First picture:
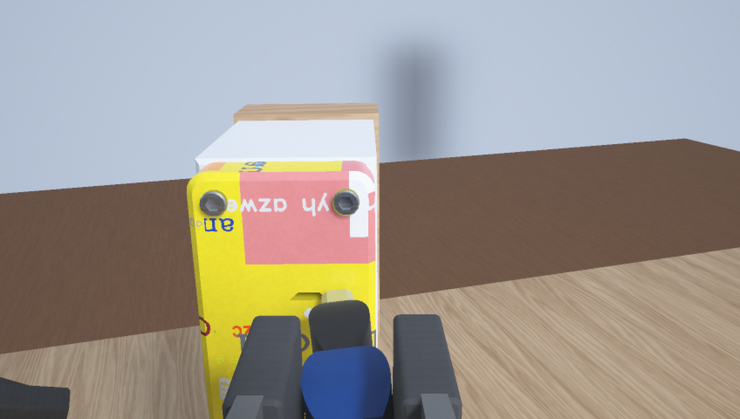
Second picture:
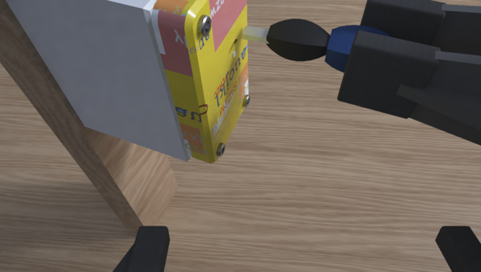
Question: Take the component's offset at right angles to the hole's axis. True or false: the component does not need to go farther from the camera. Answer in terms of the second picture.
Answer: True

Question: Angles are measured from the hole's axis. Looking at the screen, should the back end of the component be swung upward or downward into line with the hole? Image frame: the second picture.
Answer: downward

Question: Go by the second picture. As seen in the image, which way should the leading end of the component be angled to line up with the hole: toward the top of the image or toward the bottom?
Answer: top

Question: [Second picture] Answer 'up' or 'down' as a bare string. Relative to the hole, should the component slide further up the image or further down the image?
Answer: down

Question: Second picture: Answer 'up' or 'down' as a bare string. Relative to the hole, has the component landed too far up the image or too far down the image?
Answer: up

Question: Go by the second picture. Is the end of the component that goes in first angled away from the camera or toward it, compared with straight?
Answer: toward

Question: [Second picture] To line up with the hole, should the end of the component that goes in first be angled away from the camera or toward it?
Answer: away
